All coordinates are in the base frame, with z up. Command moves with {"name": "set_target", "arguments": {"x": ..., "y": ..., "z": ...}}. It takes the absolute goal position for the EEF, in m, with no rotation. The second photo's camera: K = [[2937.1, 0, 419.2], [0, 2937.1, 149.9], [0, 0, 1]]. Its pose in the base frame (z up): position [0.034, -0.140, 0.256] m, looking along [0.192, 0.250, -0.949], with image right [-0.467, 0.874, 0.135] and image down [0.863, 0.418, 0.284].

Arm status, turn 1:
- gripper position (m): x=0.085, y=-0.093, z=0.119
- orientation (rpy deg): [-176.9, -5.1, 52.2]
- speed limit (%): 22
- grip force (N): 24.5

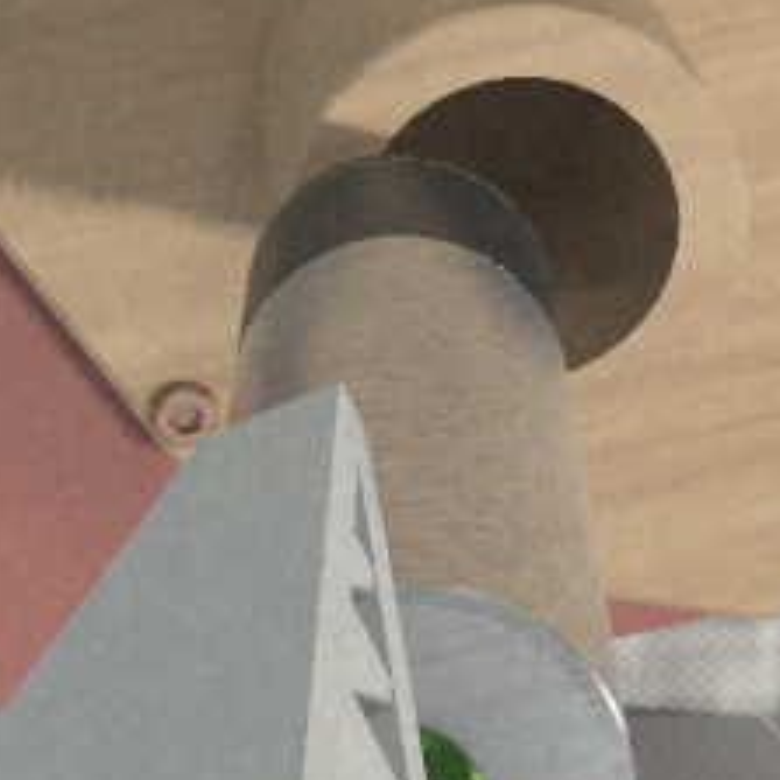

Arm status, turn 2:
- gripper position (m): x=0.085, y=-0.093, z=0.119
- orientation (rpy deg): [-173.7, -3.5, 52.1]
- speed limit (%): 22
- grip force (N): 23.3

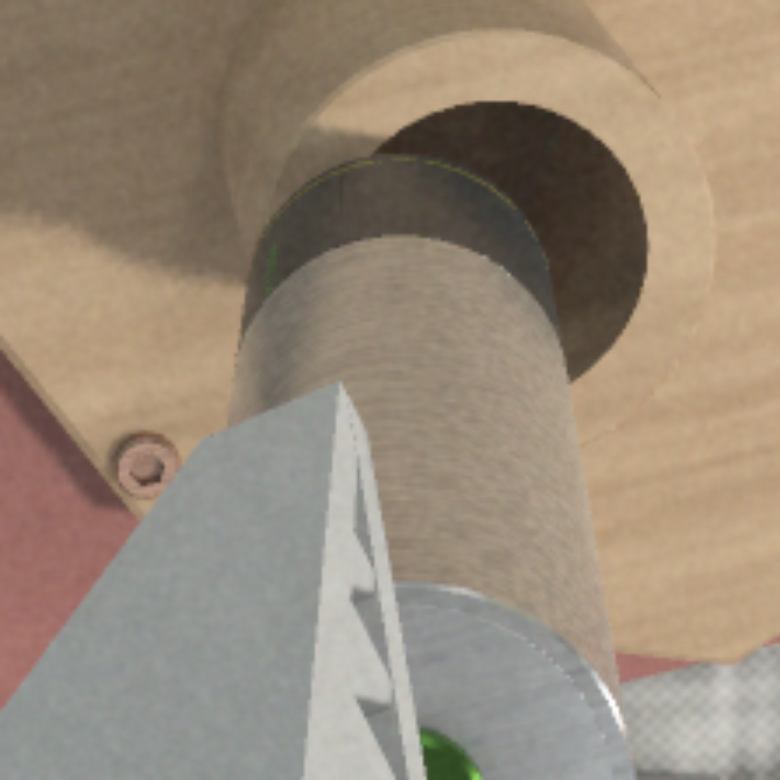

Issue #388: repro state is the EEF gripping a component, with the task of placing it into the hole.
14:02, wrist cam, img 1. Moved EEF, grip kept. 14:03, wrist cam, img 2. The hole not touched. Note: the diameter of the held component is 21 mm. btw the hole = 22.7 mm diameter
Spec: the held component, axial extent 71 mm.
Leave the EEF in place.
{"name": "set_target", "arguments": {"x": 0.085, "y": -0.093, "z": 0.119}}
